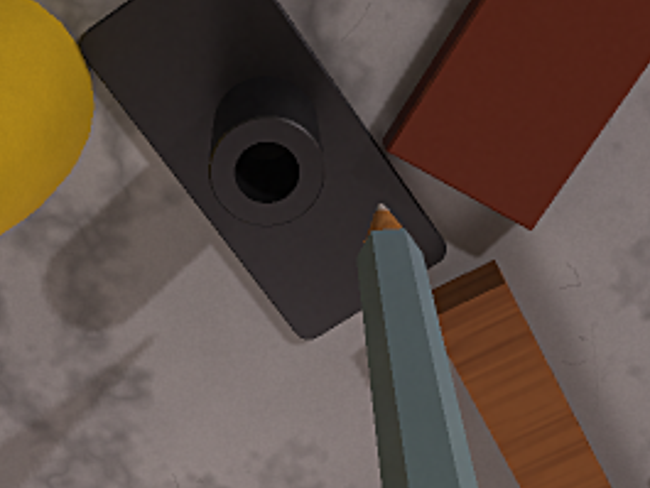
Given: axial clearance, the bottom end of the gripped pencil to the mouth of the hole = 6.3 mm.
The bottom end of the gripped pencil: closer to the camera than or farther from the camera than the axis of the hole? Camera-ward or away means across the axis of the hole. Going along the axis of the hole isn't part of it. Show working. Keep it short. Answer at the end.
Leading end at (380, 206), hole at (266, 172)
Gap along the axis ≈ 6.3 mm
Pushed straight in, it lands at (377, 193)
Its miss has a component of 36.8 px farther from the camera
Scale that way ≈ 5.31 px/mm
Offset = 36.8 / 5.31 = 6.9 mm
Final answer: Farther

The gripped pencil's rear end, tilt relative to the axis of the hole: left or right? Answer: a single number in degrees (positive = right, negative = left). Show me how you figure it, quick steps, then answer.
Leading end at (380, 206)
50 mm back along its center line: (403, 337)
If it were straight, that would be at (415, 336)
The difference has a component of 11.9 px left
At about 7.4 px/mm, that's 11.9 / 7.4 = 1.6 mm
Its rear end leans asin(1.6 / 50) = 2° that way, so its leading end points right
Final answer: -2

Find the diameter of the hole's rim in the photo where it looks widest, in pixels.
65

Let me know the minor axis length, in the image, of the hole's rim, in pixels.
61
